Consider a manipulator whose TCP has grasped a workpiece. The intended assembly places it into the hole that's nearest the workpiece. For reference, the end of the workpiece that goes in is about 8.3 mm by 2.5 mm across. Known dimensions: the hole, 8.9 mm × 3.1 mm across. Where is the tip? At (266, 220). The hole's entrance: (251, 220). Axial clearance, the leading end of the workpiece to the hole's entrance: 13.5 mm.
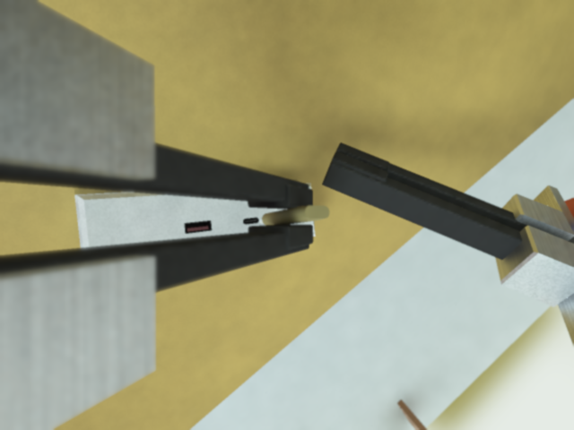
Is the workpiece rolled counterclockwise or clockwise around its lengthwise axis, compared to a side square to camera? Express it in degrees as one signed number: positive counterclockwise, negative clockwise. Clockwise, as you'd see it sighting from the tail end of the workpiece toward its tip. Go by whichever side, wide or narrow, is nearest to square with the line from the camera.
-8
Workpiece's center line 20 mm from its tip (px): (289, 216)
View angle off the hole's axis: 25 deg
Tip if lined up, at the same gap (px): (263, 221)
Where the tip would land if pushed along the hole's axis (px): (254, 220)
